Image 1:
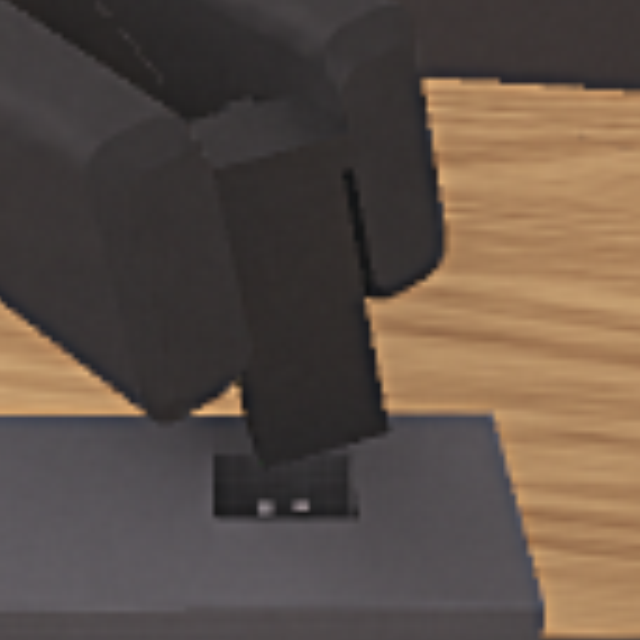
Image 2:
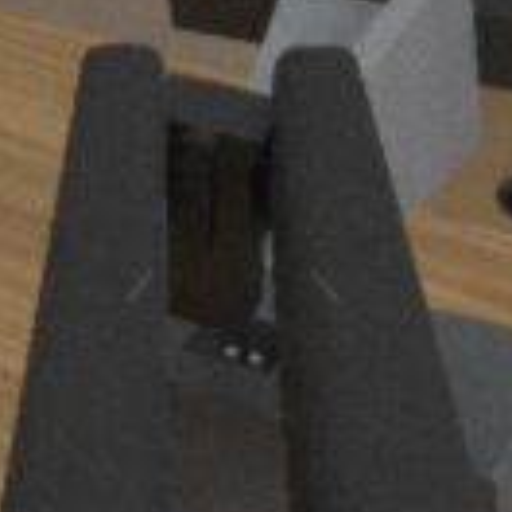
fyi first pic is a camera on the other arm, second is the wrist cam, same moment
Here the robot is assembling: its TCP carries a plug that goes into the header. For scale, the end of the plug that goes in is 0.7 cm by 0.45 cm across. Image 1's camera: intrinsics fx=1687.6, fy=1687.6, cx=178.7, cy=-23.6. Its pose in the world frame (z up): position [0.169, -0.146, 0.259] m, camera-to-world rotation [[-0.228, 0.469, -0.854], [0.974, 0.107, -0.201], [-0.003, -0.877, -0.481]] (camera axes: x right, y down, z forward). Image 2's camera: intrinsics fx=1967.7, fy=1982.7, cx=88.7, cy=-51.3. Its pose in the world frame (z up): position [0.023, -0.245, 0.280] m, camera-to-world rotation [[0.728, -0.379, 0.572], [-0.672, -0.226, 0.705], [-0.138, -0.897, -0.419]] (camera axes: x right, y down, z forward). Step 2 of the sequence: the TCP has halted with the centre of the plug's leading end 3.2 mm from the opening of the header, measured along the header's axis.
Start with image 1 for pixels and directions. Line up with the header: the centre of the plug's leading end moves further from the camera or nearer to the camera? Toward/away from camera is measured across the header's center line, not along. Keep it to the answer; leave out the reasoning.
Nearer
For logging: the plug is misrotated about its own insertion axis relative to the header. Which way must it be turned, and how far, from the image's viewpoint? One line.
clockwise 10 degrees
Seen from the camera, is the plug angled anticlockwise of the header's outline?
Yes
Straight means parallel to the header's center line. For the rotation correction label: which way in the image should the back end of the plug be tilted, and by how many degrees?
Right, 11°
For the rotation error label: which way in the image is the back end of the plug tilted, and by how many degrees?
Left, 11°
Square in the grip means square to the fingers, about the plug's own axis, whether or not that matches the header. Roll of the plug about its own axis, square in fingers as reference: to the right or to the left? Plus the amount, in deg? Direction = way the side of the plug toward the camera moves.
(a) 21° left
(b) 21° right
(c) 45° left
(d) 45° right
a
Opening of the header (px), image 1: (284, 486)
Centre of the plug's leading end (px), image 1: (316, 427)
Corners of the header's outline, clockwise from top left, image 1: (212, 454), (349, 453), (359, 519), (214, 520)
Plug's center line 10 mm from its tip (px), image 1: (285, 276)
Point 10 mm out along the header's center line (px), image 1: (289, 334)
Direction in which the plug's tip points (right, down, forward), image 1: [0.19, 0.89, 0.42]
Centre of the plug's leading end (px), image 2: (208, 307)
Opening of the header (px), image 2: (240, 338)
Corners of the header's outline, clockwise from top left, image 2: (213, 306), (301, 329), (268, 373), (180, 347)
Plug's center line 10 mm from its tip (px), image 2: (212, 203)
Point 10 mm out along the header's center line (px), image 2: (221, 230)
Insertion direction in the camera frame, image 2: [0.18, 0.87, 0.46]
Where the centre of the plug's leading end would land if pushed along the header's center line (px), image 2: (214, 340)
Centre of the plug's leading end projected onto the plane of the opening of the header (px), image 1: (314, 474)
